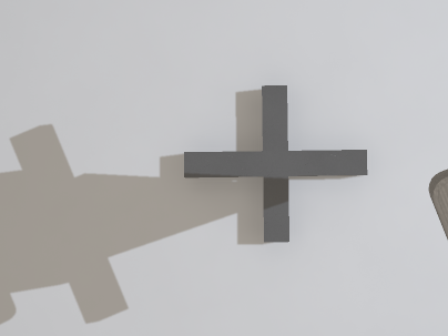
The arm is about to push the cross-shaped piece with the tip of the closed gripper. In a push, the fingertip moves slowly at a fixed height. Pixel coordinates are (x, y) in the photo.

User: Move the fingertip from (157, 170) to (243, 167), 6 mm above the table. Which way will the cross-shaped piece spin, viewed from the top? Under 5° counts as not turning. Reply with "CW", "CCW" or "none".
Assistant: none
